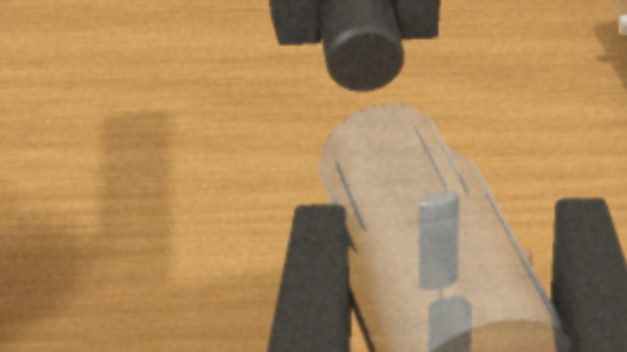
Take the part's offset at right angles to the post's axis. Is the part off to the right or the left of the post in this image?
The left

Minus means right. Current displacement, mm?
0.8 mm

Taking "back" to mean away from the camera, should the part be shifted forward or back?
forward

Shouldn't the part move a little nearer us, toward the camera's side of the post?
Yes

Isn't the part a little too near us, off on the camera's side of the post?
No

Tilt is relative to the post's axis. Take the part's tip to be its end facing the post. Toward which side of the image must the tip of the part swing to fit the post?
Right

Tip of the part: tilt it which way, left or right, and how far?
8° to the right

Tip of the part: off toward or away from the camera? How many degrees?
Toward, 2°

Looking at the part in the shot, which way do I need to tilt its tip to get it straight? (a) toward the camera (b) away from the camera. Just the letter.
b
